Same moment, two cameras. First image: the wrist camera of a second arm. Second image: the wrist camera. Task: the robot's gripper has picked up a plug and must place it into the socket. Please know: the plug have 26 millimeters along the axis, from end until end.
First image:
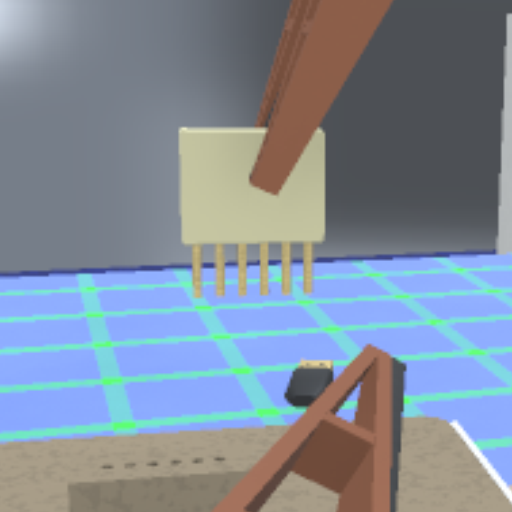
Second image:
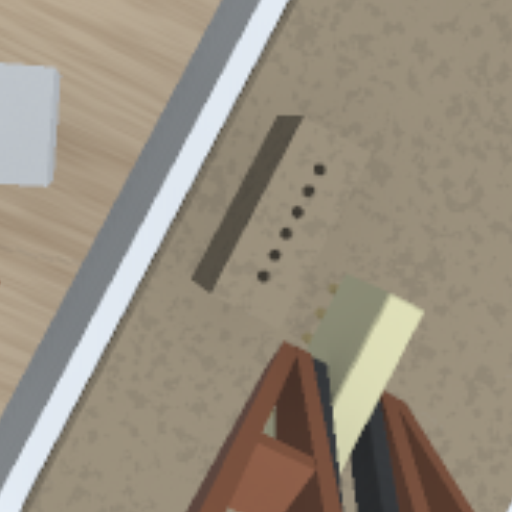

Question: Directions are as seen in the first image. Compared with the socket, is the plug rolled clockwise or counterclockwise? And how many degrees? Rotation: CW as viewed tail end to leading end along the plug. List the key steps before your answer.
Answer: Across its leading end, its midline runs from [194, 296] to [310, 292]
Matched to the socket, that would run from [194, 296] to [310, 292]
So it's rolled about 0°
So: 0°
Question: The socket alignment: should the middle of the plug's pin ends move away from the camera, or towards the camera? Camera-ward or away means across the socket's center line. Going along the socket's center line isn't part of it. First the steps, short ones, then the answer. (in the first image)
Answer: The first image: leading end at [253, 294], socket at [164, 462]
The second image: leading end at [300, 350], socket at [291, 222]
Let g be the gap along the axis, d the offset away from the first image's camera, and s the offset to the right in the first image
s ≈ 14.5 mm
In the first image it looks 25.6 mm out along the axis: 0.93 g + 0.38 d - 0.02 s = 25.6
In the second image it looks 6.4 mm out along the axis: 0.25 g + 0.95 d - 0.19 s = 6.4
Solving: g = 26.8 mm, d = 2.6 mm
So: Towards
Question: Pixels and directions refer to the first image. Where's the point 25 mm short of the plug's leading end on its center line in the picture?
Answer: [252, 138]
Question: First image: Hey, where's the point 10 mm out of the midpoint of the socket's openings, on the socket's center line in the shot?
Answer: [162, 403]
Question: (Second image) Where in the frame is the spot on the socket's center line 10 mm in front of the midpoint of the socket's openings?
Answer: [308, 229]
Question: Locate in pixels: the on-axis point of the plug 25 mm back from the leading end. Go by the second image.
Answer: [356, 390]
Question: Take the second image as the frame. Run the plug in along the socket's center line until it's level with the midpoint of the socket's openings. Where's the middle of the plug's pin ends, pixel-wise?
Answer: [256, 317]
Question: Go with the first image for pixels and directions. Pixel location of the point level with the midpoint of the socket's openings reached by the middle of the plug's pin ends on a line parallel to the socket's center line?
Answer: [254, 451]
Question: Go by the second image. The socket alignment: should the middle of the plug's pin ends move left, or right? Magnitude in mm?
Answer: Right, 5.3 mm
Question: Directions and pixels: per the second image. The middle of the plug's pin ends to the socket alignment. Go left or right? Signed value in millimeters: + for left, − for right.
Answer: -5.3
